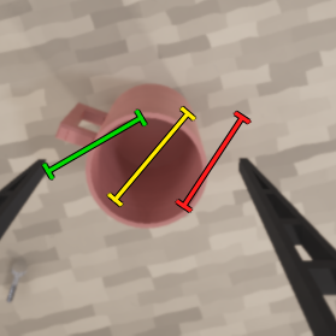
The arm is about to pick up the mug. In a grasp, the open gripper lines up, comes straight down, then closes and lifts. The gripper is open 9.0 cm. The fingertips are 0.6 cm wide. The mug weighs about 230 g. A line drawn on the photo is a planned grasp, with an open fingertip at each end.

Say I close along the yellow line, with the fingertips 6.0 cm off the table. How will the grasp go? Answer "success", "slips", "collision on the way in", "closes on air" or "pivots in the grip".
success
